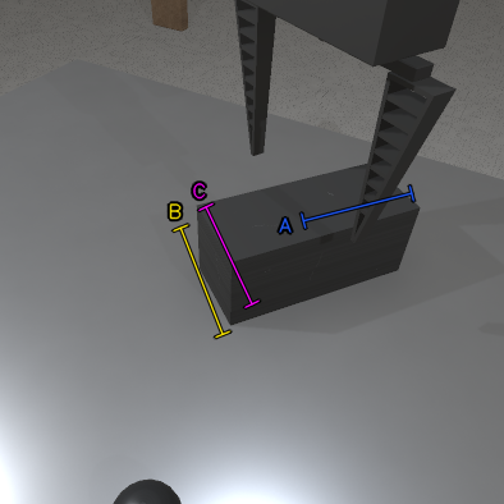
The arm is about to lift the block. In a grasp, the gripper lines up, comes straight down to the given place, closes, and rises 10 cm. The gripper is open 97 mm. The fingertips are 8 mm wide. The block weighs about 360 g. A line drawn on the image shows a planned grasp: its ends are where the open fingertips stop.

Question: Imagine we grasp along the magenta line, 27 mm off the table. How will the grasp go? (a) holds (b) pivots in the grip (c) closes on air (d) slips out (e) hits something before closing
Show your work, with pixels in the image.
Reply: Open fingertips: [206, 207] and [252, 304]
Way in: clear.
The fingers overlap it by 29 mm from their tips.
Width at the pads: 55 mm
Once gripped, the pads press on it head-on.
Weight: about 360 g
Center of mass: [303, 239], 53 mm horizontally from the middle of where it's gripped
The pads can hold that.
Answer: a
